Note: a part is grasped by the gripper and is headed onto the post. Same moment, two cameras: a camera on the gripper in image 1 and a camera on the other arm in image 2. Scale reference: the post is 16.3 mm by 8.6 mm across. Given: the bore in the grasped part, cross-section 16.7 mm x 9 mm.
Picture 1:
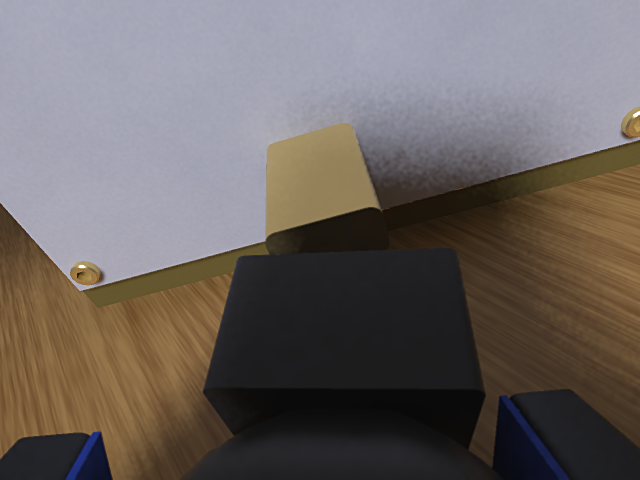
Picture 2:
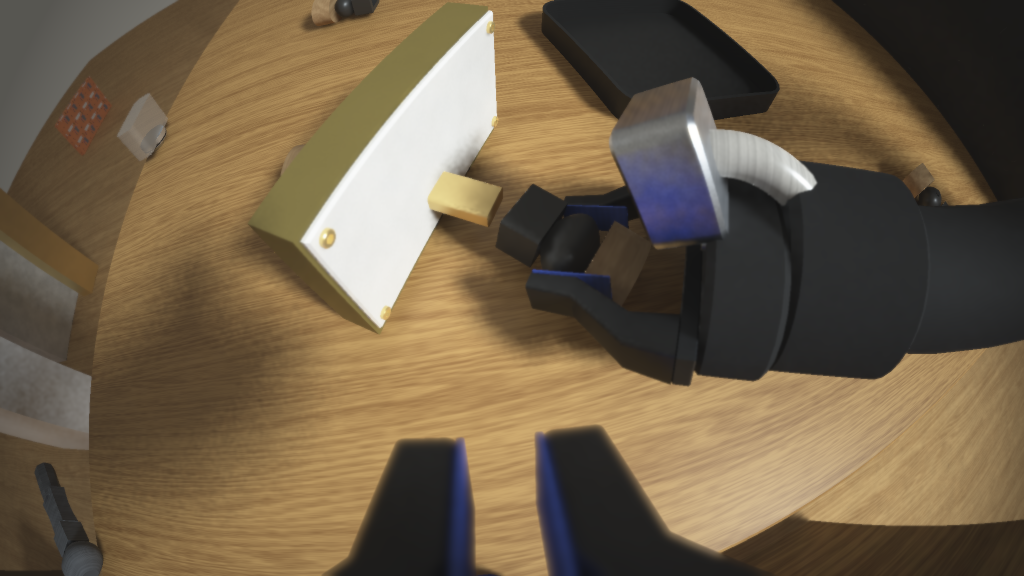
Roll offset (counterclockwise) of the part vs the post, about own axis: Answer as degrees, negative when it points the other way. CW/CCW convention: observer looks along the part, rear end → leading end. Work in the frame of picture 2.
-8
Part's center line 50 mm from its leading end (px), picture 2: (622, 278)
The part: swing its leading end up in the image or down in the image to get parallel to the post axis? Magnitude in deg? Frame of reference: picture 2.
Down, 12°
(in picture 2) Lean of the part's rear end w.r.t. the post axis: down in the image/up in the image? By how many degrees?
Down, 12°
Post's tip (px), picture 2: (495, 207)
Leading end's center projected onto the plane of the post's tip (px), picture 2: (496, 209)
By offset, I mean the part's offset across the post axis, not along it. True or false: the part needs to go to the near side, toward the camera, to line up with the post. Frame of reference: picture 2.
True
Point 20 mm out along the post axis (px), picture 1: (348, 369)
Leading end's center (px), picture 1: (348, 296)
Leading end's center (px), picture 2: (514, 214)
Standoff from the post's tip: 7.4 mm
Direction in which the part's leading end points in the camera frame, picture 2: [-0.85, -0.51, 0.13]
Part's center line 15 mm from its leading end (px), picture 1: (345, 413)
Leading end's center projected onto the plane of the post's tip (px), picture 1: (341, 258)
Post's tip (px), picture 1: (328, 244)
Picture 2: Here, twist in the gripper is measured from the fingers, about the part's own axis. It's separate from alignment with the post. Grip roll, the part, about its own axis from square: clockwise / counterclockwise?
Counterclockwise
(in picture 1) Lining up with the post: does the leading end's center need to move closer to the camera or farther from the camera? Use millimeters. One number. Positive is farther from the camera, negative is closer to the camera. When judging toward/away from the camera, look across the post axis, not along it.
-3.0
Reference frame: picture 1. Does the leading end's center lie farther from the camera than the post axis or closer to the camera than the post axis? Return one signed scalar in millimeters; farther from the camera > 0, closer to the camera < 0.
+3.0
